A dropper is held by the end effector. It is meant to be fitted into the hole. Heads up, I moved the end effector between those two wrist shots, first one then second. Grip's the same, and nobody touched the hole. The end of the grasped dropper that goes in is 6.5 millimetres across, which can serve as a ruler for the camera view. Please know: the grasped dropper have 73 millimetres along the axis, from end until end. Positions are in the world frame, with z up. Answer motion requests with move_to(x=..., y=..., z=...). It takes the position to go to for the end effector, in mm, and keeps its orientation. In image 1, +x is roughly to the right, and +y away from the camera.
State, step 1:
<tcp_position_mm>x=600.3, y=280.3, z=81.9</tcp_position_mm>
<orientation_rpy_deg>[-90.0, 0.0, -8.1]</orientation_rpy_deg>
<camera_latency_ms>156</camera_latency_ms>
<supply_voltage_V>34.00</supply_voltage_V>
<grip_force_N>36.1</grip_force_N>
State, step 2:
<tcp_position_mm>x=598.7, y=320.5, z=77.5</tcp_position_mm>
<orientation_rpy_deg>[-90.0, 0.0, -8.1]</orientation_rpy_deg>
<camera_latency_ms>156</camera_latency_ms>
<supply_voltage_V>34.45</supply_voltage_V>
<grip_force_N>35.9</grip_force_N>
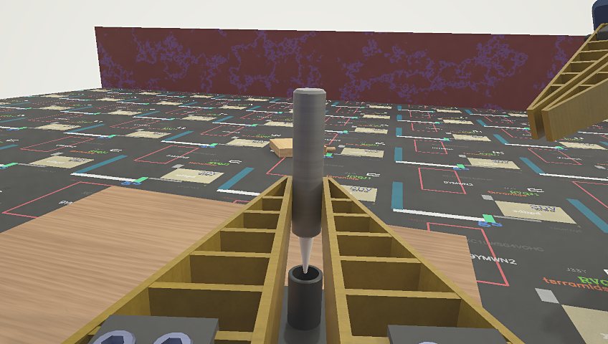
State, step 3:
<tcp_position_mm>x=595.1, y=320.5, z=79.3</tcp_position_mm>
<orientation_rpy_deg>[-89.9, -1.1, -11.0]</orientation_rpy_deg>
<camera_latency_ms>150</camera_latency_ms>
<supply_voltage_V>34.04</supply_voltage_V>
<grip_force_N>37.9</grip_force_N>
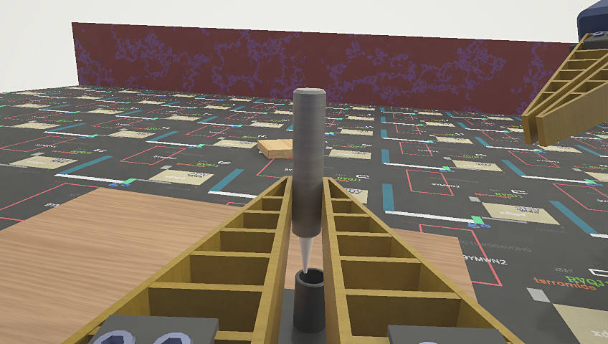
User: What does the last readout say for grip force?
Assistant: 37.9 N
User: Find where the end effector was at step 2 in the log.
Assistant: x=598.7, y=320.5, z=77.5
